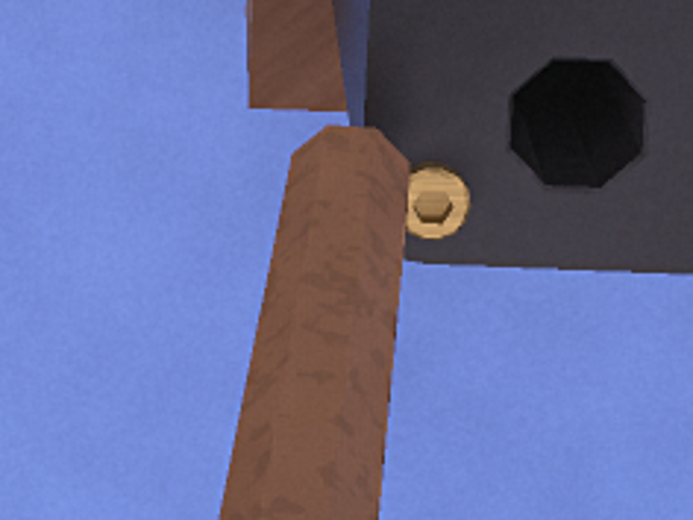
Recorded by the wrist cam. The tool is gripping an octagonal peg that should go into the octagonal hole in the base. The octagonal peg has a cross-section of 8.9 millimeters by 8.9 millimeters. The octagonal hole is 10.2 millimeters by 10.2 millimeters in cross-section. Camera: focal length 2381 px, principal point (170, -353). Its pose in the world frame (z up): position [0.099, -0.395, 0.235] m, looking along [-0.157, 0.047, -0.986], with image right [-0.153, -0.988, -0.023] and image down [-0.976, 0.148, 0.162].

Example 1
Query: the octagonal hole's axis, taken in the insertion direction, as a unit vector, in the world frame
[0.00, 0.00, -1.00]

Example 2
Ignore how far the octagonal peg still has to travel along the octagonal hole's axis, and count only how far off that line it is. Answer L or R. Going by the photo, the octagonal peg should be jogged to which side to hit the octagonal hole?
R

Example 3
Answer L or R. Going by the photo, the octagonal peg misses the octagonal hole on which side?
L

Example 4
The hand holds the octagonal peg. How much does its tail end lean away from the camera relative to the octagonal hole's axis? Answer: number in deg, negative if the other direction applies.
3.4

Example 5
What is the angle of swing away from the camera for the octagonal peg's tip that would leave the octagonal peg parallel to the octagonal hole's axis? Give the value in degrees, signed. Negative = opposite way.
3.4

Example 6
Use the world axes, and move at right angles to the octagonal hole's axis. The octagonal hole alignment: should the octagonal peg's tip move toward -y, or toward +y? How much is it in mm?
-y, 18.0 mm

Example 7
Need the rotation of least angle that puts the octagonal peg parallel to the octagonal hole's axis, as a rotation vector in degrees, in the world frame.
[8, 4, 0]
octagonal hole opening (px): (578, 125)
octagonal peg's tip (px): (350, 179)
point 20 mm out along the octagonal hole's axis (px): (620, 230)
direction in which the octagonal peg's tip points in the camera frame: [0.14, -0.25, 0.96]
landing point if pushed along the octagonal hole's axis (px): (346, 151)
